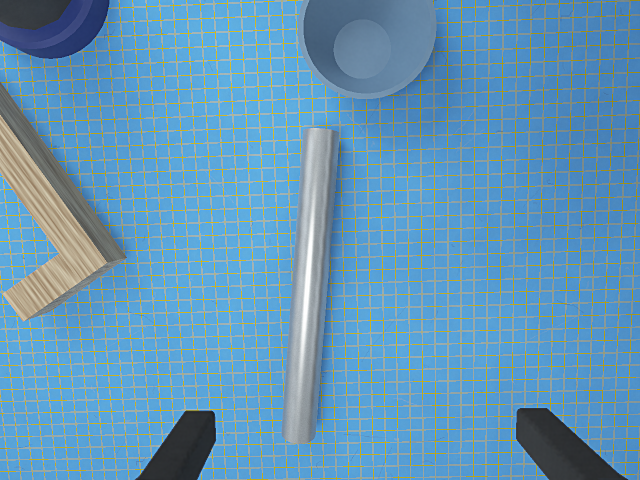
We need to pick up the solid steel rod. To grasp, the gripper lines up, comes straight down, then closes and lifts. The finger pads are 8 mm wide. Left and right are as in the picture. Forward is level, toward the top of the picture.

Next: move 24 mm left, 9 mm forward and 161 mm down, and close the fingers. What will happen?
It's held firmly, and lifts cleanly.

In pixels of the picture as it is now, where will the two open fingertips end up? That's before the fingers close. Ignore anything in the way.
(247, 287) and (372, 285)

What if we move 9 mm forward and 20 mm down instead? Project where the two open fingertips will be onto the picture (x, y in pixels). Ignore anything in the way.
(231, 371) and (488, 368)
